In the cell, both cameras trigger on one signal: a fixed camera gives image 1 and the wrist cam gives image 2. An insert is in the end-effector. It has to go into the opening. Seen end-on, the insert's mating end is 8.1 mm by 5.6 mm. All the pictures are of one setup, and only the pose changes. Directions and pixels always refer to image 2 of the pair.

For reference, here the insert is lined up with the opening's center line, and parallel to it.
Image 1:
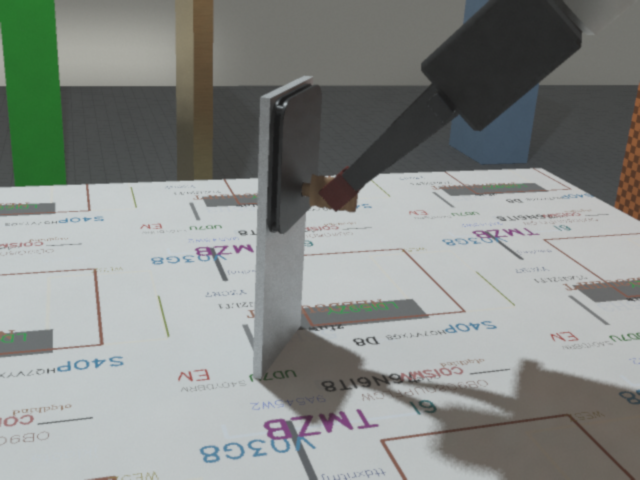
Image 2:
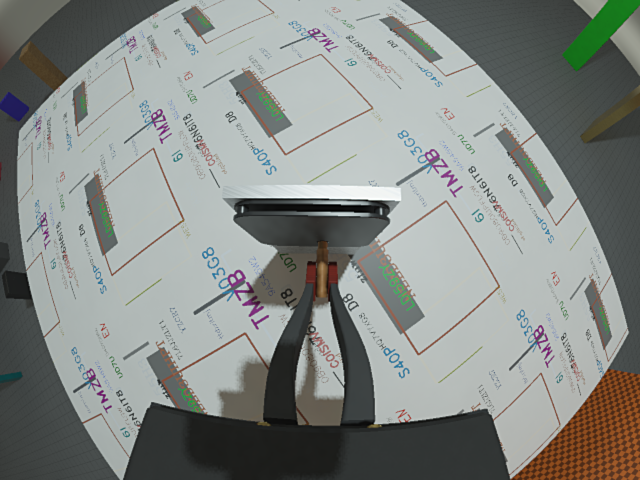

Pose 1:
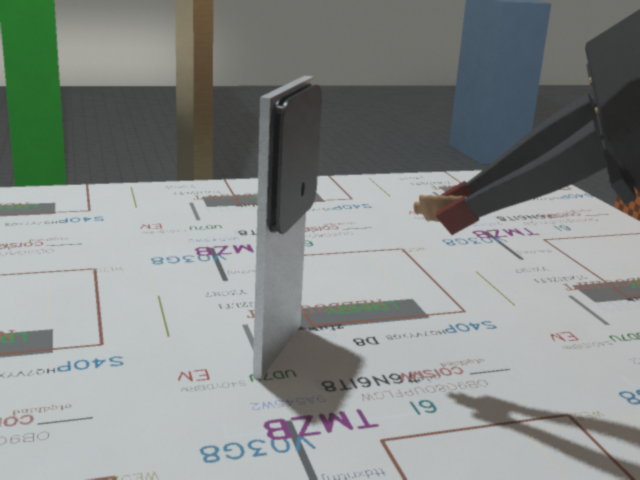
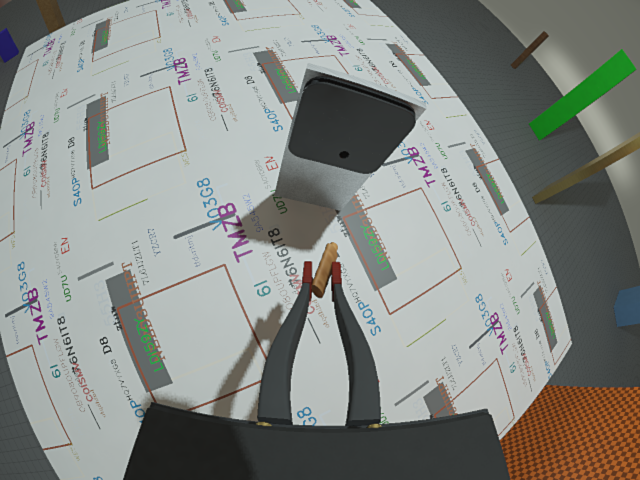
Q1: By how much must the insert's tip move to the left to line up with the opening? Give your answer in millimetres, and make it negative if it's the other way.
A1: +0.7

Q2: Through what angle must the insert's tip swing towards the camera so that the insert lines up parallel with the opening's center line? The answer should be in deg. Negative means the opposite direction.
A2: +14

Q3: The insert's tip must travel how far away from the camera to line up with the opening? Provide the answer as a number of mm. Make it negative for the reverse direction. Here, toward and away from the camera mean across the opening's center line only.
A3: -1.6

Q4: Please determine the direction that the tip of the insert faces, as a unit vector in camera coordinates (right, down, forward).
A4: [0.32, -0.80, 0.51]
